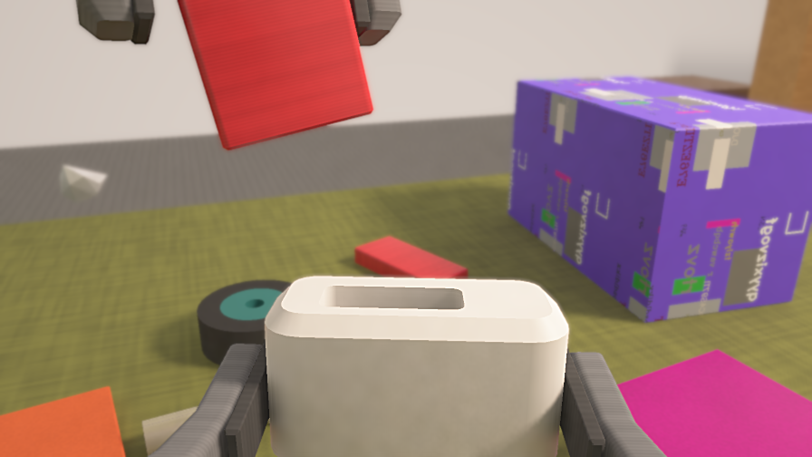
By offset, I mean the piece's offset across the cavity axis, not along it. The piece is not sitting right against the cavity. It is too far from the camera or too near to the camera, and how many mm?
Too near to the camera, by 2 mm.
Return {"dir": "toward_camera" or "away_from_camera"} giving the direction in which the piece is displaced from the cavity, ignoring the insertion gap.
{"dir": "toward_camera"}
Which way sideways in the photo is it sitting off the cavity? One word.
left
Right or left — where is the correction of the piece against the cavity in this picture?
Right
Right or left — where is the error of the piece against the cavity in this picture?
Left
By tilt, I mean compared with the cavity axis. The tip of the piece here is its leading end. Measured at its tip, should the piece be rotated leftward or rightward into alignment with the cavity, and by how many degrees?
Leftward, 13°
